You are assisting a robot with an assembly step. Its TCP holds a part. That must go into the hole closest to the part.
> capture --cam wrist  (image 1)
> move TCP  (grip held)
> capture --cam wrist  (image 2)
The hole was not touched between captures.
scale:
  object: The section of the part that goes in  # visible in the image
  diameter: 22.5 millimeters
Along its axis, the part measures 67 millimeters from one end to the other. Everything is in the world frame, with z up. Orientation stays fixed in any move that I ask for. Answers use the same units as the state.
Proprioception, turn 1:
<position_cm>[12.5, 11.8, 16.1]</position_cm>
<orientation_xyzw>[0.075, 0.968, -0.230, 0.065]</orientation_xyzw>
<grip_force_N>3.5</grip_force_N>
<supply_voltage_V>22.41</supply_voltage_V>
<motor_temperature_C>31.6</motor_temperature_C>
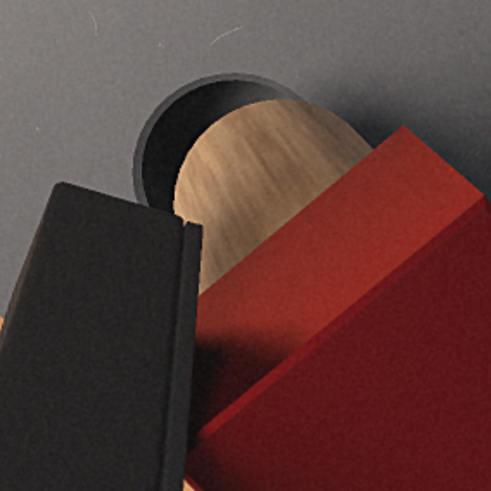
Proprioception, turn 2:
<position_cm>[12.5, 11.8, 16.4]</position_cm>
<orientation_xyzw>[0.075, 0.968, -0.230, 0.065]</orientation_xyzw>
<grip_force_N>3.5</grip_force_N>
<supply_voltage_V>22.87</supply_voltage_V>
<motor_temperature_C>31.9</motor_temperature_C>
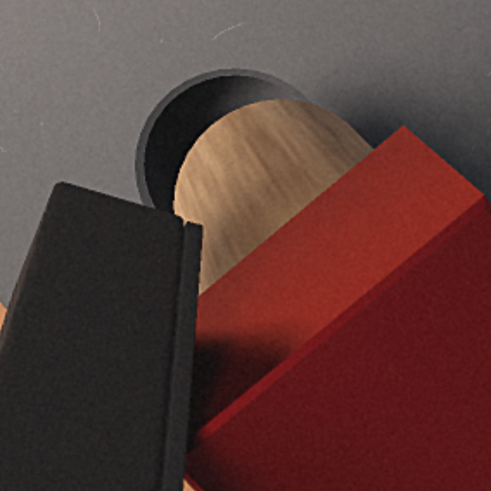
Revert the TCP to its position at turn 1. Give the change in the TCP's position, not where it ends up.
[0.0, 0.0, -0.3]

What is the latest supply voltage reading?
22.87 V

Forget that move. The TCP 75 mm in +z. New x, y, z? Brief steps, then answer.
Now at [12.5, 11.8, 16.4]
Move by [0.0, 0.0, 7.5]
x: 12.5 + 0.0 = 12.5
y: 11.8 + 0.0 = 11.8
z: 16.4 + 7.5 = 23.9
=> [12.5, 11.8, 23.9]
